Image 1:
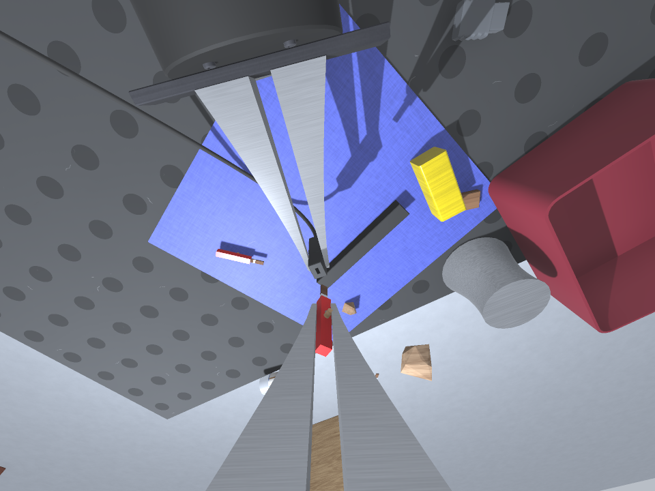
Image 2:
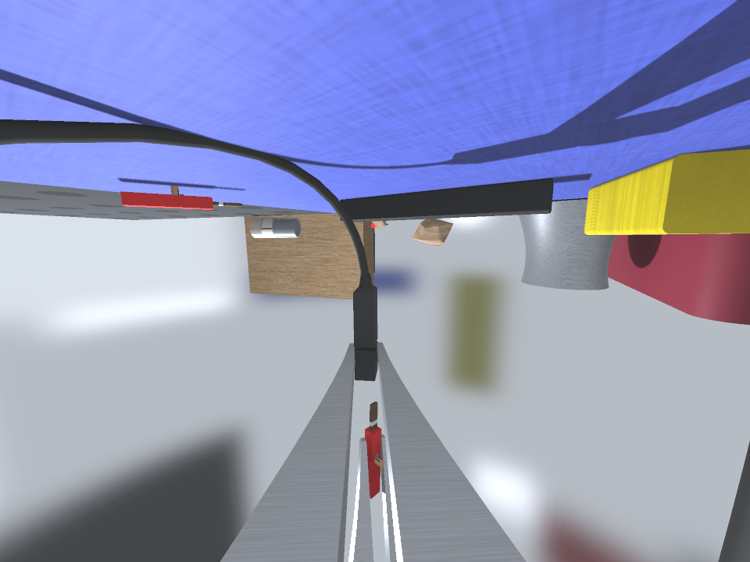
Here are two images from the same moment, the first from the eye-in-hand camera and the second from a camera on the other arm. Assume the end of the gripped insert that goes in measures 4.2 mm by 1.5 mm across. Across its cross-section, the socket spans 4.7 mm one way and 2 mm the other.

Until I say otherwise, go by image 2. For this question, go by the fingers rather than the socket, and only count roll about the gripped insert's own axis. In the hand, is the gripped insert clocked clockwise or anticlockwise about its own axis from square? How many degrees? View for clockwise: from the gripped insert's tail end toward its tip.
Hard to tell from this view: somewhere between 59 deg clockwise and 13 deg clockwise. A closer look or another angle would help.

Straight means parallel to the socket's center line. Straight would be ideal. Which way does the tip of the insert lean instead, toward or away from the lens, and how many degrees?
Away from the lens, 3°

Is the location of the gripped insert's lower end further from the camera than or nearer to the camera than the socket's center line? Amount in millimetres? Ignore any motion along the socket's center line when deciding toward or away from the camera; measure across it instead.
Further, 2 mm

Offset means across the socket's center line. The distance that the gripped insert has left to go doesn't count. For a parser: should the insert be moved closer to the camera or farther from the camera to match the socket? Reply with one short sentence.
It should be moved closer to the camera.

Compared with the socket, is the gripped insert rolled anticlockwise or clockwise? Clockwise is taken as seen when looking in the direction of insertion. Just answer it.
Anticlockwise

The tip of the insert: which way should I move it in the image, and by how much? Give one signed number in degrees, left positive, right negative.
2°

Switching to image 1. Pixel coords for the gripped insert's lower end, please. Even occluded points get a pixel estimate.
(323, 286)

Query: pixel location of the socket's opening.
(317, 271)

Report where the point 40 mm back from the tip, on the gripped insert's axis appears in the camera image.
(323, 335)

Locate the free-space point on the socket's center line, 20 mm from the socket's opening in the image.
(318, 289)

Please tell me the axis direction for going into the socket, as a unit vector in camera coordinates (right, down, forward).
[-0.05, -0.48, 0.87]

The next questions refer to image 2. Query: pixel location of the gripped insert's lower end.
(373, 403)

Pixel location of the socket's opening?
(366, 374)

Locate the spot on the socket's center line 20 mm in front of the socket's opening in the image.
(367, 412)

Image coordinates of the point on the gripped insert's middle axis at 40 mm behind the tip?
(372, 476)

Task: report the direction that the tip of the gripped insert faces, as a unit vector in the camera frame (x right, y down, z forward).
[0.02, -0.99, -0.11]

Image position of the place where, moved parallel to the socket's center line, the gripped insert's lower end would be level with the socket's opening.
(373, 373)

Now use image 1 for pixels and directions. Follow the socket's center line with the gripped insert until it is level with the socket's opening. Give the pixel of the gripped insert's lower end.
(323, 271)

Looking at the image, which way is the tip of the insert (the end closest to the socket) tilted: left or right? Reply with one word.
right

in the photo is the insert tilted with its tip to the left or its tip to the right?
right
